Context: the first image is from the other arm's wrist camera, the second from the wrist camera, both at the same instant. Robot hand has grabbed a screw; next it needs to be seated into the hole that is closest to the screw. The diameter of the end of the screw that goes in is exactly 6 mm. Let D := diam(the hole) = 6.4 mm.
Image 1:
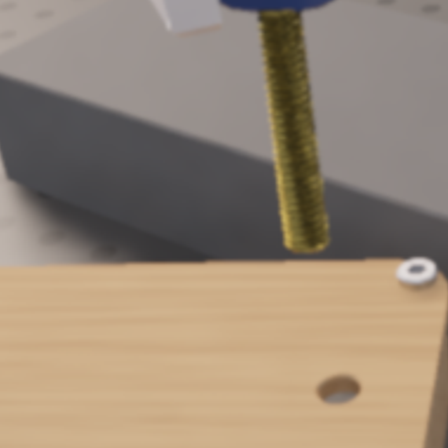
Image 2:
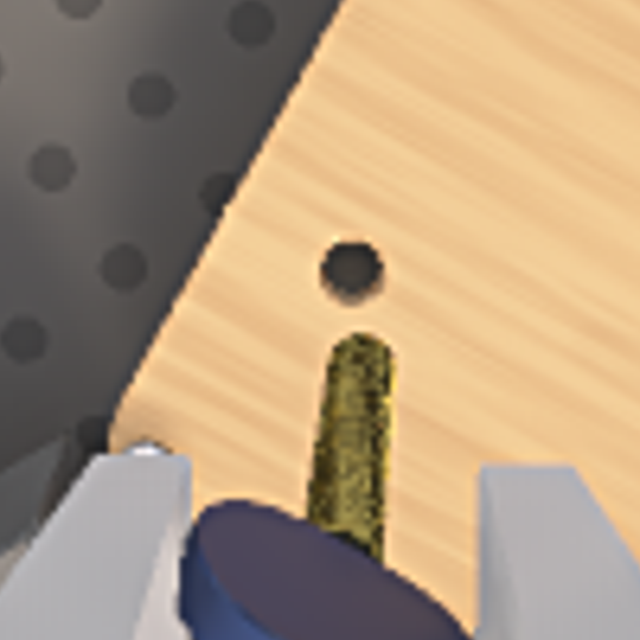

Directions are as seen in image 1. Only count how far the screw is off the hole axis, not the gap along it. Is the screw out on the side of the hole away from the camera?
Yes

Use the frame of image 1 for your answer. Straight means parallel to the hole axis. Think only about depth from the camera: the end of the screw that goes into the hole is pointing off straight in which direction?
Toward the camera

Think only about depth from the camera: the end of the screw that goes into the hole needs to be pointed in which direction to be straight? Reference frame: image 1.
Away from the camera

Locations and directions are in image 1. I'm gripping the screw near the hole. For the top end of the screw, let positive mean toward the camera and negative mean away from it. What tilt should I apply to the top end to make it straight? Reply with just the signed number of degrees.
5

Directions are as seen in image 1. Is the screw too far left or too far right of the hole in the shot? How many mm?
Left, 1.1 mm

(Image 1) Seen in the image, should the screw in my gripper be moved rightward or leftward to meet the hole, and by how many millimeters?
Rightward, 1.1 mm

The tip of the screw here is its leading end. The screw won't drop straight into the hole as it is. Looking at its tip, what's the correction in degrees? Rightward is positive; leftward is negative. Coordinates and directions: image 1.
+2°
